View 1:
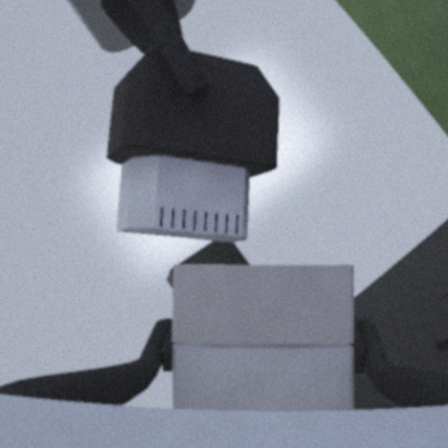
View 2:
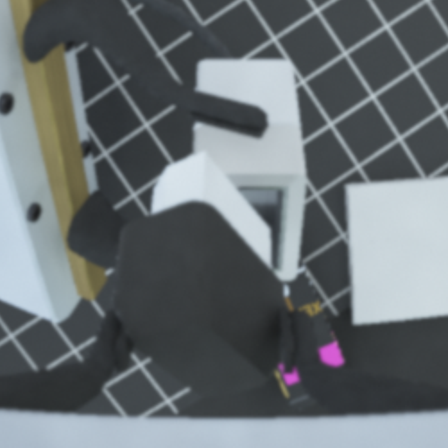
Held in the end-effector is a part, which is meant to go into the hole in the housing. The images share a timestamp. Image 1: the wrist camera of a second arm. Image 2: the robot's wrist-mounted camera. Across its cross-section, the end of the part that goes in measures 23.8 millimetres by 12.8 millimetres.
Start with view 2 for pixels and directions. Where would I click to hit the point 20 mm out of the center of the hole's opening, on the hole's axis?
(250, 312)
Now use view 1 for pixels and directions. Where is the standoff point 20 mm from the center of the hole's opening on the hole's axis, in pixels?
(265, 167)
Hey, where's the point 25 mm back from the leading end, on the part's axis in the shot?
(195, 105)
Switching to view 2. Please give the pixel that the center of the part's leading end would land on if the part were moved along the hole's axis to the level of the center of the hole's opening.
(209, 182)
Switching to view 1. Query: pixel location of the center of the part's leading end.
(186, 235)
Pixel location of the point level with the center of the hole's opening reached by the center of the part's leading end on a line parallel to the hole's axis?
(186, 265)
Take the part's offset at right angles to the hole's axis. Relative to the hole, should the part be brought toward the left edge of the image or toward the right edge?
It should be brought toward the right edge.
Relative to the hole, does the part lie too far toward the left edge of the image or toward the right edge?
It lies too far toward the left edge.
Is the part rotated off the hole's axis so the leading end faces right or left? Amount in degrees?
Left, 2.1°
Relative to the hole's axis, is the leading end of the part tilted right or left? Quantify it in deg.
Left, 2.1°
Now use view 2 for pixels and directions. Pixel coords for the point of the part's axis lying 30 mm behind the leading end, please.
(203, 345)
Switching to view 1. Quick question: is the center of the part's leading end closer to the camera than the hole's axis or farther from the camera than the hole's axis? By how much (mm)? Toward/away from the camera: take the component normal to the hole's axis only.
Closer, 6 mm
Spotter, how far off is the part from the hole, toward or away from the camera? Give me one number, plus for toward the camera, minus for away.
+6 mm
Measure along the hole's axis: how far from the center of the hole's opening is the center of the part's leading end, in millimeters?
5 mm
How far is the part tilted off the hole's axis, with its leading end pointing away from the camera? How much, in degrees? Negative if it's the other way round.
1.1
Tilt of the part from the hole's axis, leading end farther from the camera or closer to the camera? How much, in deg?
Farther, 1.1°
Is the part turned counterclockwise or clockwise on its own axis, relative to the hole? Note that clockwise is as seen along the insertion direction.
Counterclockwise
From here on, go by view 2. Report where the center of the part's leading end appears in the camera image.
(208, 203)
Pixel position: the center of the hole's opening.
(248, 231)
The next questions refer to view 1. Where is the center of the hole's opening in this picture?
(264, 268)
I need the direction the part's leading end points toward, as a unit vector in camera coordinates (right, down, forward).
[-0.04, 0.98, -0.18]
